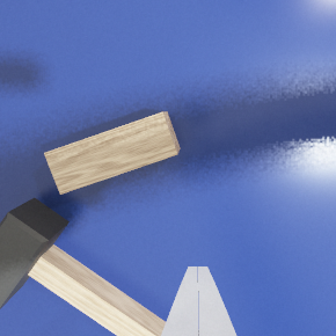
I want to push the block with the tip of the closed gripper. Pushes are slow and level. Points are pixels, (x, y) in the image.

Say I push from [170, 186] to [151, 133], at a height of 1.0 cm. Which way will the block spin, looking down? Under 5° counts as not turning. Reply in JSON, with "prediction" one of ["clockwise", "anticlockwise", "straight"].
{"prediction": "anticlockwise"}
